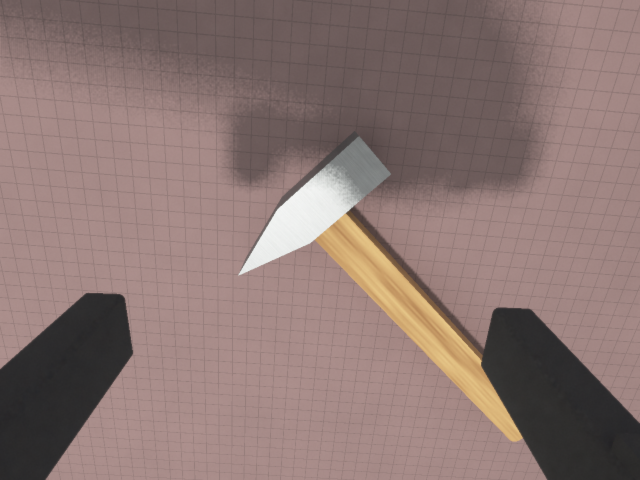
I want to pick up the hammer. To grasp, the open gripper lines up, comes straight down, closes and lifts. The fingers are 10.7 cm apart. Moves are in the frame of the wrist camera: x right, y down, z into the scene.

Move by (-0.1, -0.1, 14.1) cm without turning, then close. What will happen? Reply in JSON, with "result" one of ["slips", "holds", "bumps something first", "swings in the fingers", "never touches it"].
{"result": "bumps something first"}

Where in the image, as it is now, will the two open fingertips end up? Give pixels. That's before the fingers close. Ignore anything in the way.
(231, 277) and (395, 283)

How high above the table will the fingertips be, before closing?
1.5 cm

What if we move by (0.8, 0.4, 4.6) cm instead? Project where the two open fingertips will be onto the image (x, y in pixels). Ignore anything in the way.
(203, 311) and (460, 320)

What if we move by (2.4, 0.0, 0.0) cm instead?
(211, 325) and (565, 337)

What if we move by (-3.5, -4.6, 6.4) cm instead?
(119, 194) and (352, 203)

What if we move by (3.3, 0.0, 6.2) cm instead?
(267, 296) and (501, 304)
